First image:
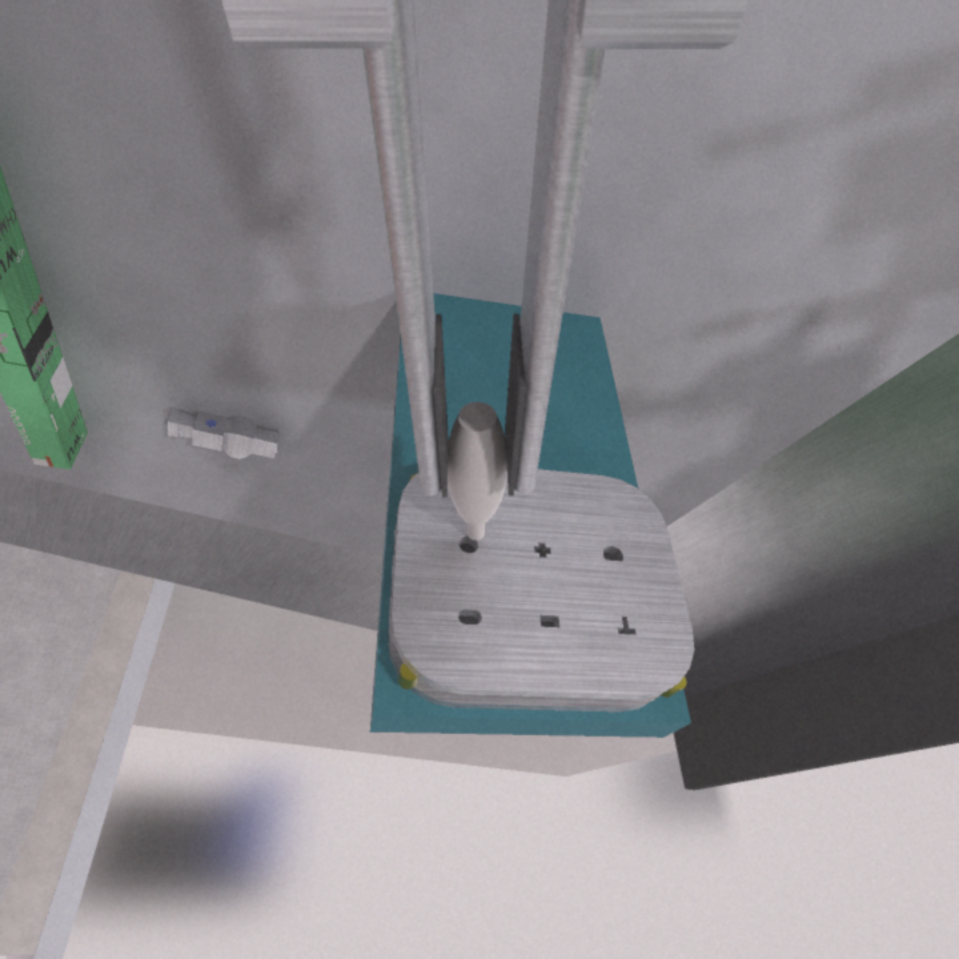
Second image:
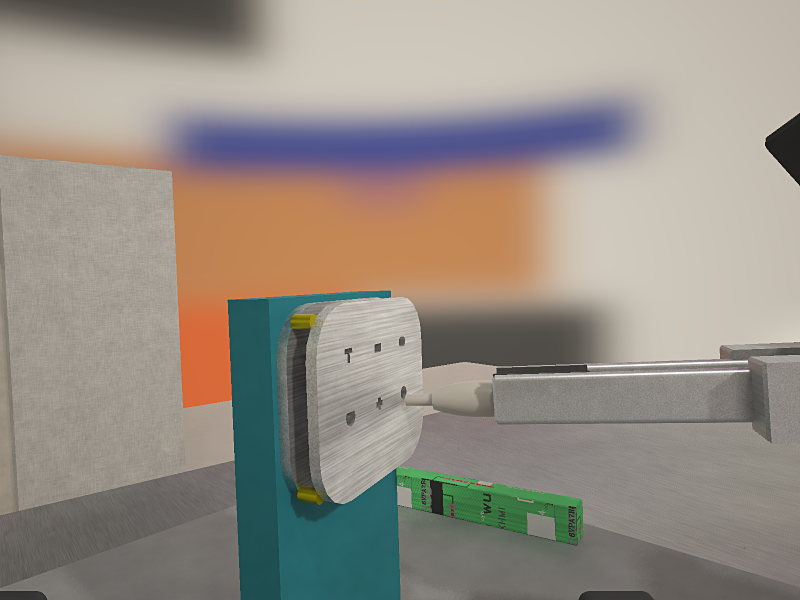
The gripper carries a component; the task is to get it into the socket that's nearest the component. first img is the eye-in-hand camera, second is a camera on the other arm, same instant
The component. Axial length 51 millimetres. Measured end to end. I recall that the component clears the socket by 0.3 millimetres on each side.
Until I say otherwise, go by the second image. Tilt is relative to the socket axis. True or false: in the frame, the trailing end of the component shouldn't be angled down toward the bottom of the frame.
False
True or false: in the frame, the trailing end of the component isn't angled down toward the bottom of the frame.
True
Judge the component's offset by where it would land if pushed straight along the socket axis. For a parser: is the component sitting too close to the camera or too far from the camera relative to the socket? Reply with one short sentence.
It is too close to the camera.
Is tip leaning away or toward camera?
toward
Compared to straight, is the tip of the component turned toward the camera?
Yes
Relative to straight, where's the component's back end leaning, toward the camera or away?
It's leaning away from the camera.
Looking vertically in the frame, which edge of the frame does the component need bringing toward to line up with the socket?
The top edge
